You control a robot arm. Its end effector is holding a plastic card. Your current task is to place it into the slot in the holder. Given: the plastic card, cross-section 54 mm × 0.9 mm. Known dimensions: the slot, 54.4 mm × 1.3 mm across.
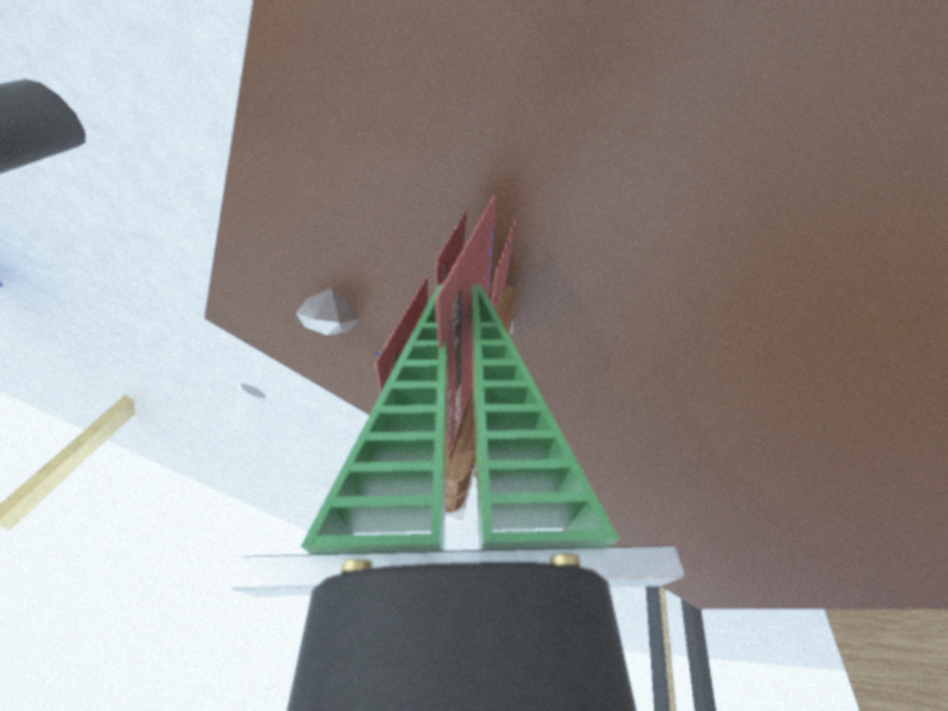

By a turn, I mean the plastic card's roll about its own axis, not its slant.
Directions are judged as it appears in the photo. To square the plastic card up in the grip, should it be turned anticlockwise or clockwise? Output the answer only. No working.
Anticlockwise

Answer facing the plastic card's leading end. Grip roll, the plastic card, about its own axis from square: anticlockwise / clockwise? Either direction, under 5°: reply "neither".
Anticlockwise

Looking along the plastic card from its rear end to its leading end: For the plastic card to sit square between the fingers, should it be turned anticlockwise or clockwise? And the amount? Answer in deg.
Anticlockwise, 19.0°

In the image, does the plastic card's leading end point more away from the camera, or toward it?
Away
